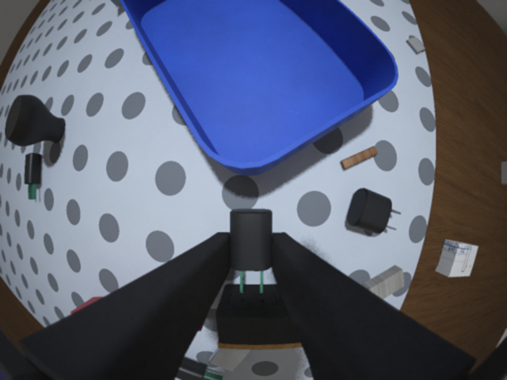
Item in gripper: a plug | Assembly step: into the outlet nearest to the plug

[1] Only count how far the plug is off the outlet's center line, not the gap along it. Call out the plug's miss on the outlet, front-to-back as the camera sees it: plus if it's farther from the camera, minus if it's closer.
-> +2 mm

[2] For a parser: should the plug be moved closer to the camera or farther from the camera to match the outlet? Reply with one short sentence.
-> It should be moved closer to the camera.
